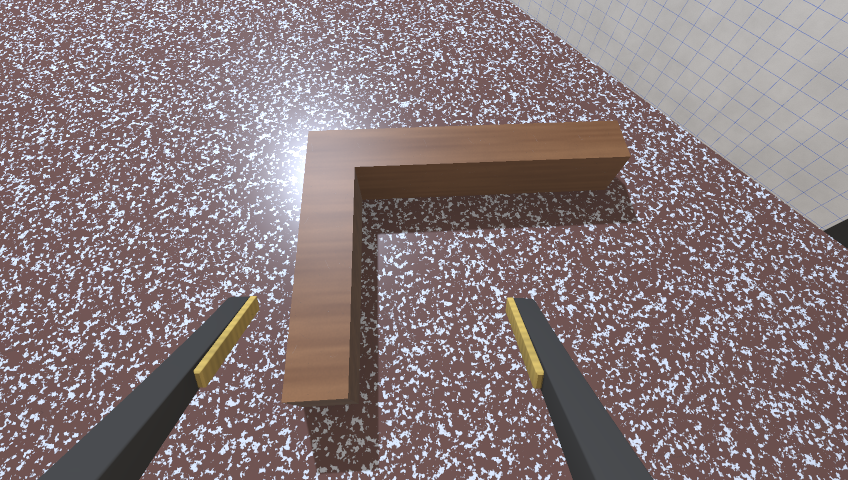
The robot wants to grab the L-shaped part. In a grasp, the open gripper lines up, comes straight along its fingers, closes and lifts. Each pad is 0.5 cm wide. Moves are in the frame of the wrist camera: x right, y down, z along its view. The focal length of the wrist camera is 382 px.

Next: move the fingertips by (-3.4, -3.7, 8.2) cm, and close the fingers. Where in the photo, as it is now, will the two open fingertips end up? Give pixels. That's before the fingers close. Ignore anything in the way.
(261, 200) and (401, 202)

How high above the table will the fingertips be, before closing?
1.9 cm

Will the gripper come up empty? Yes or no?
No
